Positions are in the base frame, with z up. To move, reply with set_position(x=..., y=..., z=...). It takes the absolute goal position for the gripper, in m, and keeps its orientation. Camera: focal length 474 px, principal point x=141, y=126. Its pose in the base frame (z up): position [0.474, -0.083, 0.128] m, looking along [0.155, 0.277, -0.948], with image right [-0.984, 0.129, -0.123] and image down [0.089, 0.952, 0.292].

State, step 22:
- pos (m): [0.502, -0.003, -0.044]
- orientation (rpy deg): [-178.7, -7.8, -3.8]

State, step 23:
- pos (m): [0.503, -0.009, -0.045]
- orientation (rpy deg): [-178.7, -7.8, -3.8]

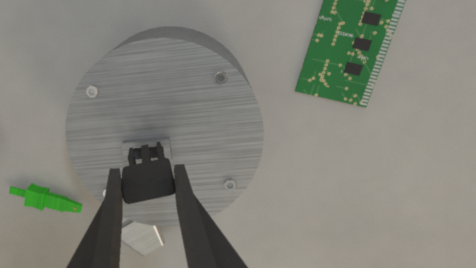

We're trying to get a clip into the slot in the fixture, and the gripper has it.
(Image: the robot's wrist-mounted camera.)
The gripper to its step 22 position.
set_position(x=0.502, y=-0.003, z=-0.044)

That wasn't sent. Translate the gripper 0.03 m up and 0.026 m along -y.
set_position(x=0.503, y=-0.035, z=-0.015)
